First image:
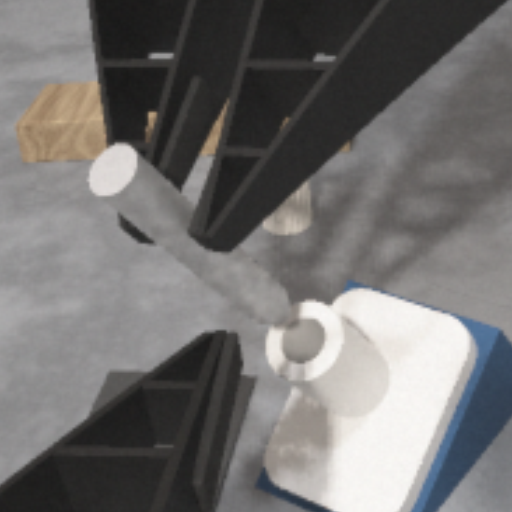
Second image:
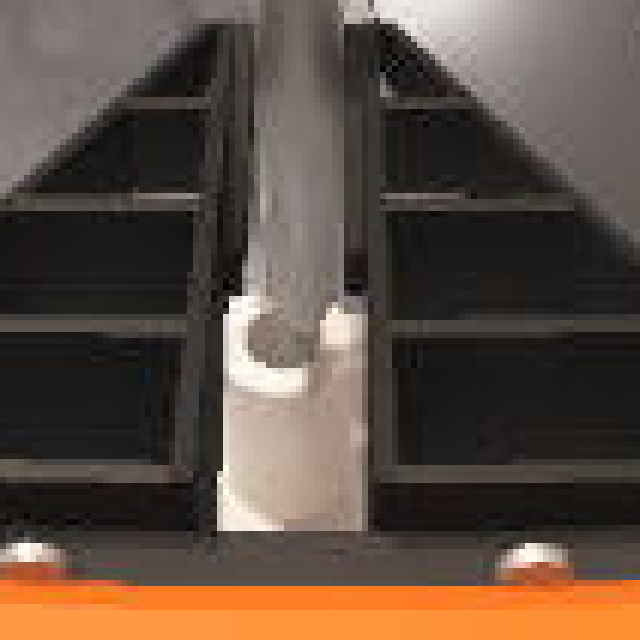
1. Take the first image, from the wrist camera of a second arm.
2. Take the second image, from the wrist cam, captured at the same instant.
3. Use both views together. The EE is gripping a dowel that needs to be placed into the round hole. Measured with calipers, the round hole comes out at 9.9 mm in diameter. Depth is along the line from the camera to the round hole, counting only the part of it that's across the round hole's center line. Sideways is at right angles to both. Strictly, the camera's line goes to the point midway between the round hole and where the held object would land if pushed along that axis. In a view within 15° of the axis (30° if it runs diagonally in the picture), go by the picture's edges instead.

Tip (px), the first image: (278, 312)
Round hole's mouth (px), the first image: (303, 340)
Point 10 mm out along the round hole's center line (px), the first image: (281, 322)
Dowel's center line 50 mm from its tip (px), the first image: (143, 196)
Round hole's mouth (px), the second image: (283, 338)
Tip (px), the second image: (303, 311)
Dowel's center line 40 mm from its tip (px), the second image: (298, 54)
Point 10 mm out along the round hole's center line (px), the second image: (282, 284)
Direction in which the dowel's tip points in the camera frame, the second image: [0.00, 0.74, 0.67]
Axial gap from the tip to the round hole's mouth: 8 mm
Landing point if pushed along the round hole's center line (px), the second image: (304, 354)
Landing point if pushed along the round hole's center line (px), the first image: (295, 326)

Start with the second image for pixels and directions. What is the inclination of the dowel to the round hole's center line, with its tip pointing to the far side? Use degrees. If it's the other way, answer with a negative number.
1

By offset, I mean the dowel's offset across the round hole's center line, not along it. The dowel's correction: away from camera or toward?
Away from the camera.

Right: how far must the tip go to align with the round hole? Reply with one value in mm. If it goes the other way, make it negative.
-2

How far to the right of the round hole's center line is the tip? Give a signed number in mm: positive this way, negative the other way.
2
